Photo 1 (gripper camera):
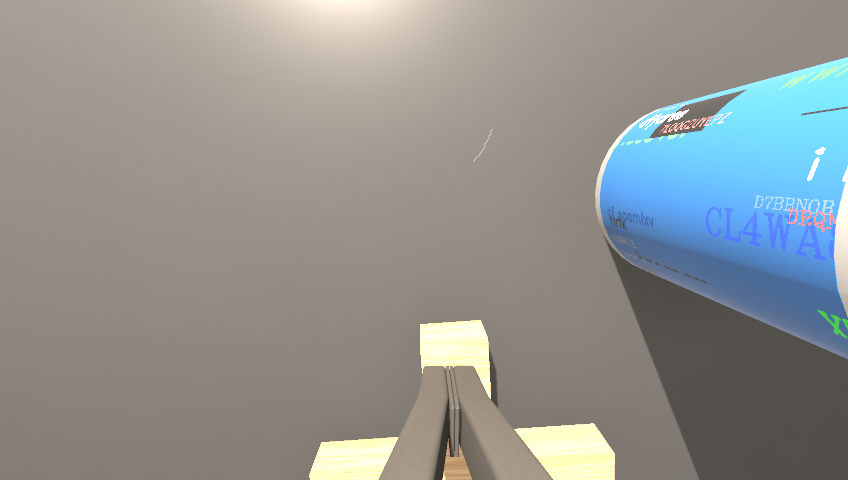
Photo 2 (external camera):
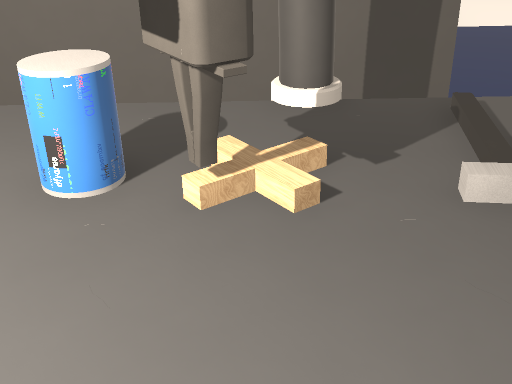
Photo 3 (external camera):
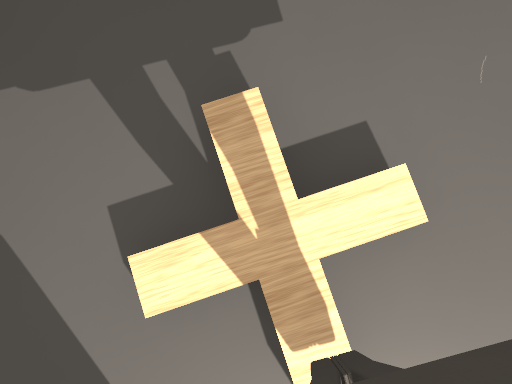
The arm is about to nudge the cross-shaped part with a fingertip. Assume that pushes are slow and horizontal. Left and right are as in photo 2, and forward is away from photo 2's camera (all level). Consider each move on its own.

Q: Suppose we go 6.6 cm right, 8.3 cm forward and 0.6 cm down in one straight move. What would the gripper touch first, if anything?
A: Nothing

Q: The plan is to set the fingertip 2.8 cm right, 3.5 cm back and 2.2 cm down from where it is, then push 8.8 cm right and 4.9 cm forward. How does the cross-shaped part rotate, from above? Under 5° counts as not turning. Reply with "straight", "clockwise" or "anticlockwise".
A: anticlockwise

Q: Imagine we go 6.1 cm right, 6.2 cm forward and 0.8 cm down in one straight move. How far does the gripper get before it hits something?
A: All the way

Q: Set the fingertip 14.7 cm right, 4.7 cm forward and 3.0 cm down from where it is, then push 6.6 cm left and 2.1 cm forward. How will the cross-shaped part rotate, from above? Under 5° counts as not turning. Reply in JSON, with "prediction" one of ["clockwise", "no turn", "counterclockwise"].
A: {"prediction": "counterclockwise"}

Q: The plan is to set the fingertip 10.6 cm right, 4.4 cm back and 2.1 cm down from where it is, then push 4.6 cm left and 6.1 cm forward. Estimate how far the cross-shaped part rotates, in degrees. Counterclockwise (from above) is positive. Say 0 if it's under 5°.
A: 0

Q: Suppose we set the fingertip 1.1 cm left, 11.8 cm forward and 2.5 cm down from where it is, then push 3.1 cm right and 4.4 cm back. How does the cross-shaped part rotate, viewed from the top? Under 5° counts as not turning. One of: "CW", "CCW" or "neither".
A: neither

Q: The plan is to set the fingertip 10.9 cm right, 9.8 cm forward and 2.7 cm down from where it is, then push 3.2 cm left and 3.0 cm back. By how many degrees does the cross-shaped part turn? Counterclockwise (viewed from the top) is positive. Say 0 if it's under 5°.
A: 0

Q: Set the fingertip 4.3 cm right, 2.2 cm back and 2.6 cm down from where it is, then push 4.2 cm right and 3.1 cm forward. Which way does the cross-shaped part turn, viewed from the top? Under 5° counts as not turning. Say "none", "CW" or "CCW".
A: CCW

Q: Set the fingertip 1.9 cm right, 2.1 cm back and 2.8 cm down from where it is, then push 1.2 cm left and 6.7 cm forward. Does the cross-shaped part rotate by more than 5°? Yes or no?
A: Yes

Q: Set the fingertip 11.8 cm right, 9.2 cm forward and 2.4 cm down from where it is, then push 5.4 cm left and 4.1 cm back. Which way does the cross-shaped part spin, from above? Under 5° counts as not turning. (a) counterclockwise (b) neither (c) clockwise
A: b

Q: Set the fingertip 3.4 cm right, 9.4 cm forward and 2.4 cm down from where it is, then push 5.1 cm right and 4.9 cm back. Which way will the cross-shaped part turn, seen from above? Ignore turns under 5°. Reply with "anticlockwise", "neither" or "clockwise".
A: clockwise

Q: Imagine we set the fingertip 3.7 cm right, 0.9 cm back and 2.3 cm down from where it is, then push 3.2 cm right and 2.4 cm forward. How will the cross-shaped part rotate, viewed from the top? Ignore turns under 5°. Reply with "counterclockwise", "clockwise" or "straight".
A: counterclockwise
